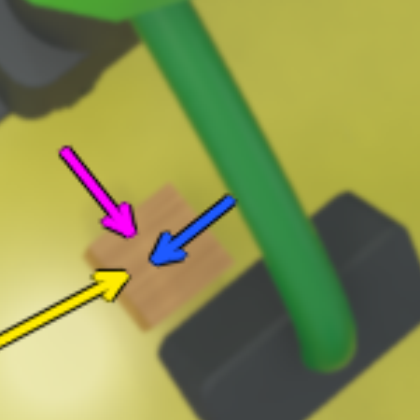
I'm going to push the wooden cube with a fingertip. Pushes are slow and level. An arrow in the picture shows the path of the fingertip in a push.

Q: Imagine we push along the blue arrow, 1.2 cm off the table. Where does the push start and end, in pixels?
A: From (230, 200) to (156, 259)

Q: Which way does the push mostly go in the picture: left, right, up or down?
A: left

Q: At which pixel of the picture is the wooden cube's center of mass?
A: (155, 259)

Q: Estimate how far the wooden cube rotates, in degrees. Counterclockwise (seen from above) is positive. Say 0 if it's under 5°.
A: 0
